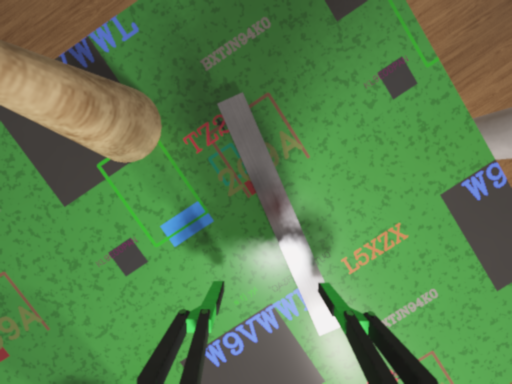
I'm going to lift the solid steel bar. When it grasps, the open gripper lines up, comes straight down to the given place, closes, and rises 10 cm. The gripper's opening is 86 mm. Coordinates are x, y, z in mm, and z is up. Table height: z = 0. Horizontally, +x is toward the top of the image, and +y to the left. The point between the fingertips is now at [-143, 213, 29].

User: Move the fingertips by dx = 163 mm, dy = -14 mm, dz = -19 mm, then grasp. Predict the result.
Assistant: A finger hits the solid steel bar on the way in.

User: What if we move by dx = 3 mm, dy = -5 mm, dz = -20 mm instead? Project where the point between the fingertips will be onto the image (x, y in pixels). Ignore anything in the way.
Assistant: [273, 271]

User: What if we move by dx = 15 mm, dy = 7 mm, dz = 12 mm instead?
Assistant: [264, 278]

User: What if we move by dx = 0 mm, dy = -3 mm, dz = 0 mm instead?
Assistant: [275, 286]

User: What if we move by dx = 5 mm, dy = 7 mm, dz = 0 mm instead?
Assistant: [263, 281]
